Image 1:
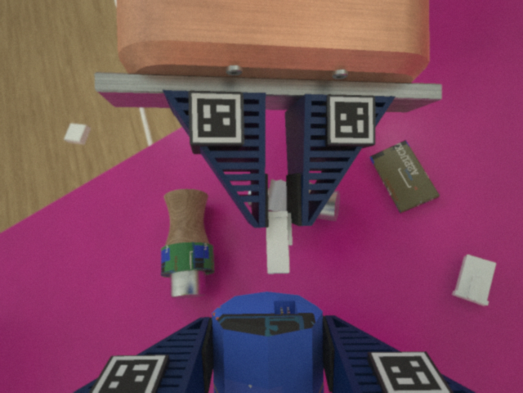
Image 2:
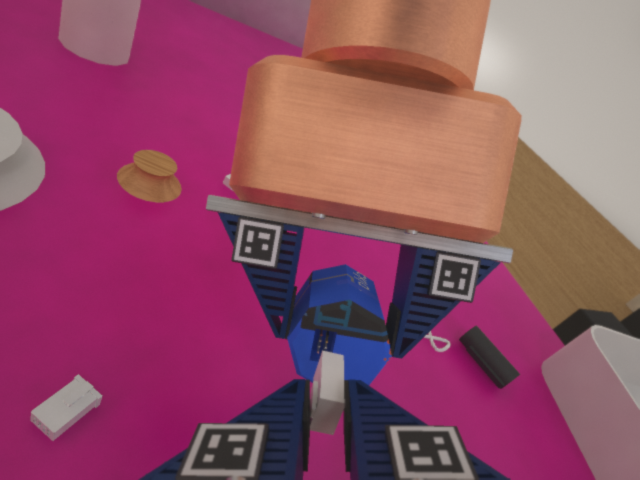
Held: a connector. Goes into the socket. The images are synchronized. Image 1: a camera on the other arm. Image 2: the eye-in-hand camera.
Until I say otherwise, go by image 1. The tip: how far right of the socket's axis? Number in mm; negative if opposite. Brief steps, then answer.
Tip at (279, 272), socket at (285, 307)
Gap along the axis ≈ 12.9 mm
Pushed straight in, it lands at (279, 307)
Its miss has a component of 5.5 px left
Scale that way ≈ 2.73 px/mm
Offset = 5.5 / 2.73 = 2.0 mm
Final answer: -2.0
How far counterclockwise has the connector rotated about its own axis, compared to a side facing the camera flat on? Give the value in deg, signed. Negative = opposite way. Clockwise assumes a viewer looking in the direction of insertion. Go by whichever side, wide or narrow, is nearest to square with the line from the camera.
-3
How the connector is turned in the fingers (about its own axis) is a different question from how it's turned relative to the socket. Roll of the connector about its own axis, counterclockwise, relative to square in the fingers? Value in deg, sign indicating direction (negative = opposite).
-15
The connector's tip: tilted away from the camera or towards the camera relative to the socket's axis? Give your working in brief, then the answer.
If it were straight, the connector would be seen about 76° from end-on
It's seen about 87° from end-on
Its tail end leans 87 - 76 = 11° away from the camera, so its tip points towards the camera
Final answer: towards
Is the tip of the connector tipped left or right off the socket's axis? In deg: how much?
right, 1 deg
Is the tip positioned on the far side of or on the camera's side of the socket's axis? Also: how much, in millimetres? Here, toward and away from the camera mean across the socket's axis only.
camera's side, 0.2 mm
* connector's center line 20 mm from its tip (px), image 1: (277, 217)
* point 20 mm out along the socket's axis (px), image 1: (284, 252)
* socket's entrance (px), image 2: (323, 346)
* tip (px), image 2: (328, 366)
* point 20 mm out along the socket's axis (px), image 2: (322, 377)
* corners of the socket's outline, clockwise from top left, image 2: (315, 328), (336, 332), (330, 363), (309, 360)
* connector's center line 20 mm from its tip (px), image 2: (326, 412)
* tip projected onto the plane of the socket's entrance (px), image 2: (328, 347)
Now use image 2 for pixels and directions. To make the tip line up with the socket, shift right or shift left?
left
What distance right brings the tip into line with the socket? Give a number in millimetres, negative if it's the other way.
-2.0
